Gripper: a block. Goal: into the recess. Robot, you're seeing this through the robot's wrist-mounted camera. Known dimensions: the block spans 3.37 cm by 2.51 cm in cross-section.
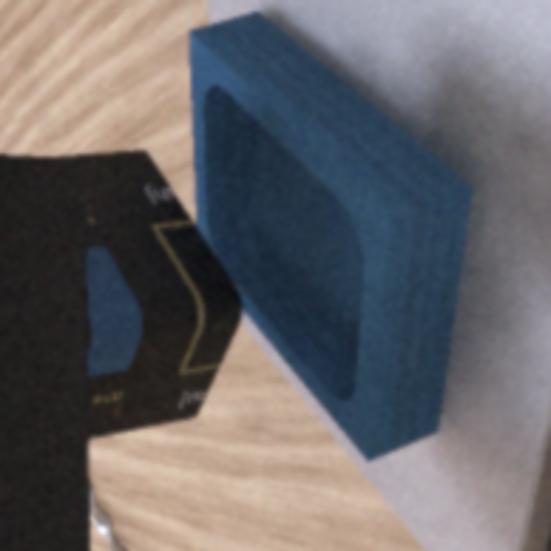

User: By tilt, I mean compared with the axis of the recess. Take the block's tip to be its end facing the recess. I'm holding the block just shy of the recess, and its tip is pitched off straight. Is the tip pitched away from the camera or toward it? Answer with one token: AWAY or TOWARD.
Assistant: AWAY
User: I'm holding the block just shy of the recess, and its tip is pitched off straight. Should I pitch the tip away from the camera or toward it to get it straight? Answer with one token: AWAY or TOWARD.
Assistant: TOWARD
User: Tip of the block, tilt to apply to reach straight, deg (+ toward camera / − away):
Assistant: 12°
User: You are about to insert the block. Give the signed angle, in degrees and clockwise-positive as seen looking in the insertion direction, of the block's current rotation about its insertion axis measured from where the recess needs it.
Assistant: +10°
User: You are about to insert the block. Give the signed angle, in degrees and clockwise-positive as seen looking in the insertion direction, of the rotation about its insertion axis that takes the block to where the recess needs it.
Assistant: -10°
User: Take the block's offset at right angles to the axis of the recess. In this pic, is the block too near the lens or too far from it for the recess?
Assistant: Too far
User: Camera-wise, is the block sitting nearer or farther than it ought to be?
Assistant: farther
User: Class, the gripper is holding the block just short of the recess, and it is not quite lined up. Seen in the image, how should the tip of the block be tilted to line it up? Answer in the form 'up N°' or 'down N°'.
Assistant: up 10°
